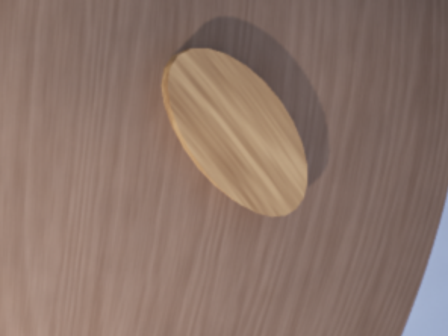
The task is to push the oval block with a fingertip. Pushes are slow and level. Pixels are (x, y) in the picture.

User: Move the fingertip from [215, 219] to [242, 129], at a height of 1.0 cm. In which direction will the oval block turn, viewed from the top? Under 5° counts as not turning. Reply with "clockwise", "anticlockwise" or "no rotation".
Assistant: no rotation
